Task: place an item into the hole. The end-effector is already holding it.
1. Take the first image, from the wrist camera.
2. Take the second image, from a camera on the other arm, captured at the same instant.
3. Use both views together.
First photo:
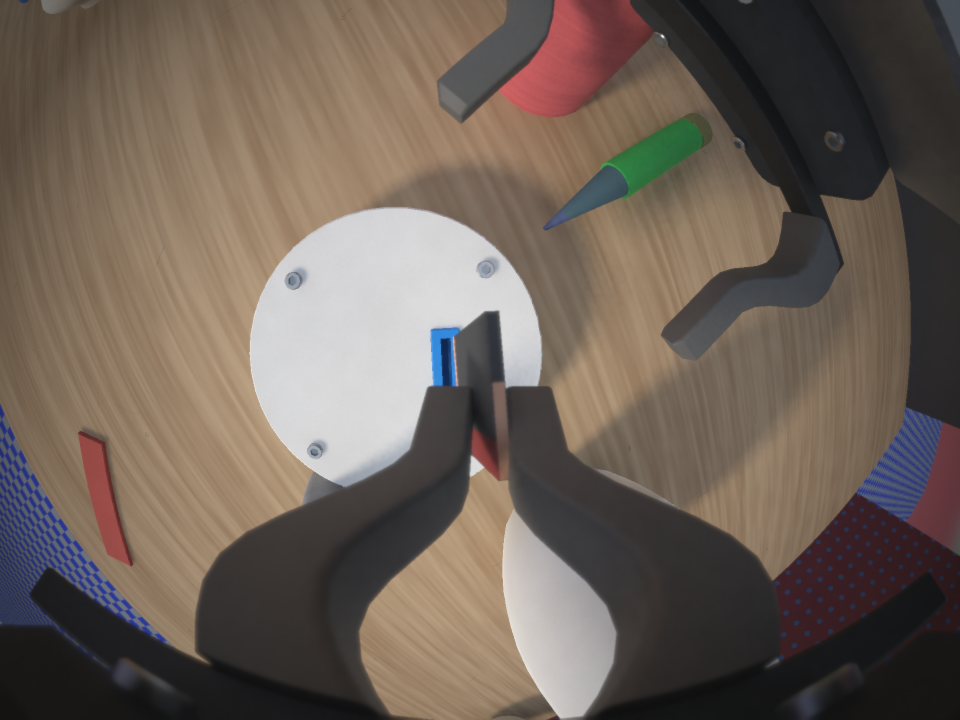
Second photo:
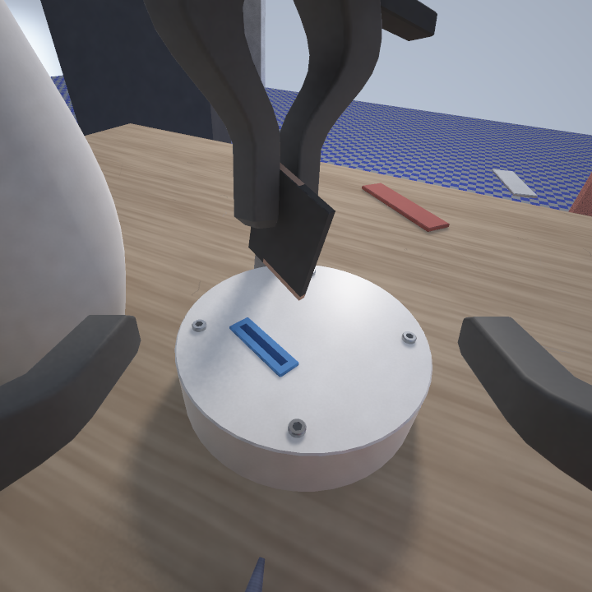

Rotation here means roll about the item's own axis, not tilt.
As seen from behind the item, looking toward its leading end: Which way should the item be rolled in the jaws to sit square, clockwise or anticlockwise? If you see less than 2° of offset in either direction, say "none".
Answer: clockwise
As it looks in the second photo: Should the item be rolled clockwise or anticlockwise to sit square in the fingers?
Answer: clockwise
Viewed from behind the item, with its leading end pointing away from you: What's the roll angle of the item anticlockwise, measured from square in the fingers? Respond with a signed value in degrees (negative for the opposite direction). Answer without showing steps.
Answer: +5
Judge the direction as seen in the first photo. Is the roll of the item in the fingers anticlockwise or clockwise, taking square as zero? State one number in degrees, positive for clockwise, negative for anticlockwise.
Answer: -5
